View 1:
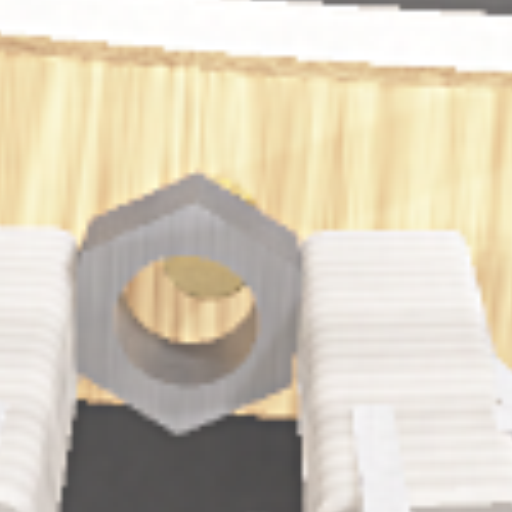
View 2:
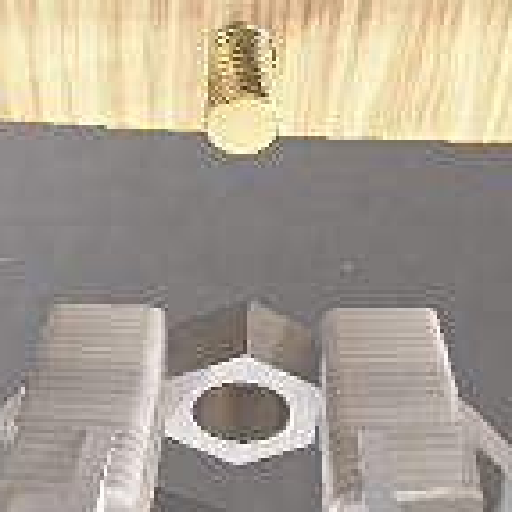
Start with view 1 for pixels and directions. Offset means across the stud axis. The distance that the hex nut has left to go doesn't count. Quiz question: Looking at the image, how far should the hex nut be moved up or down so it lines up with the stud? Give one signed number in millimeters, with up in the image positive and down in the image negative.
-4.5 mm

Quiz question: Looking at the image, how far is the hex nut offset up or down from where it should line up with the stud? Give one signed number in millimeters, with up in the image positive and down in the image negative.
+4.5 mm

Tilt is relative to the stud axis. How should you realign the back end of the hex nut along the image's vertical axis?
Tilt it up

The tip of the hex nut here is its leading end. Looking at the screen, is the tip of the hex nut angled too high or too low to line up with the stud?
Too high

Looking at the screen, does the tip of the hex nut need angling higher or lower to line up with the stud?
Lower
